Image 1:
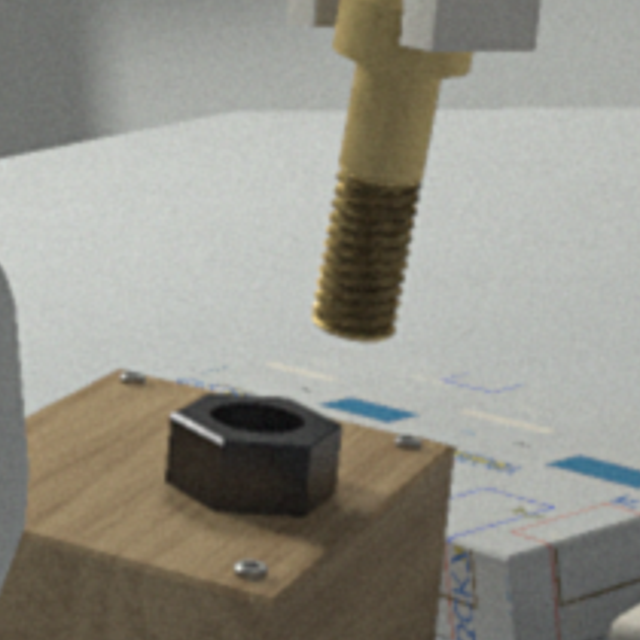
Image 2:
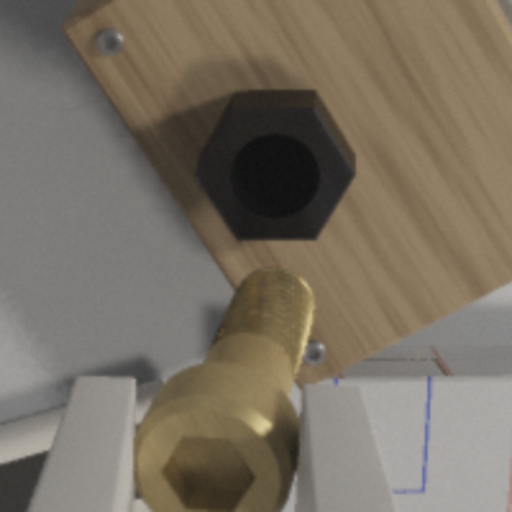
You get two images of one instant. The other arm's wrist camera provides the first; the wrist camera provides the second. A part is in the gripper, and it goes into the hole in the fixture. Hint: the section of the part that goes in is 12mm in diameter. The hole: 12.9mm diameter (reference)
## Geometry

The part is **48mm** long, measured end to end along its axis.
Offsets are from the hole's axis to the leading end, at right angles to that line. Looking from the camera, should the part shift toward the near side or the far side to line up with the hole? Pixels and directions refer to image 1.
Near side

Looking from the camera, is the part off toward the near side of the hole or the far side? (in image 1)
Far side

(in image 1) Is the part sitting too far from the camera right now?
Yes

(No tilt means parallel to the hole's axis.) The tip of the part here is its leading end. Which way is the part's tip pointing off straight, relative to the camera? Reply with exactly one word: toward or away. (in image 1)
away

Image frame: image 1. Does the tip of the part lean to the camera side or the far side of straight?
It leans to the far side, by 6°.

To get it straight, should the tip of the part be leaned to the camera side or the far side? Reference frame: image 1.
Lean it 6° to the camera side.

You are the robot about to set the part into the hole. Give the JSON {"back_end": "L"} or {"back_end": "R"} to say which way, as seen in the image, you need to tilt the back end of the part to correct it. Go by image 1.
{"back_end": "L"}

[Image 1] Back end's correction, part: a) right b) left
b

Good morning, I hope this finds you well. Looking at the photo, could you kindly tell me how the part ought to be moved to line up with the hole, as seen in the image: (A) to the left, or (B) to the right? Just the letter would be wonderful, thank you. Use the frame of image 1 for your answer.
A

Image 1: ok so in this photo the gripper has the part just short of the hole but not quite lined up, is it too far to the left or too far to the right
too far to the right

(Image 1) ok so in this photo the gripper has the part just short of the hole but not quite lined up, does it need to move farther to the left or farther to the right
farther to the left
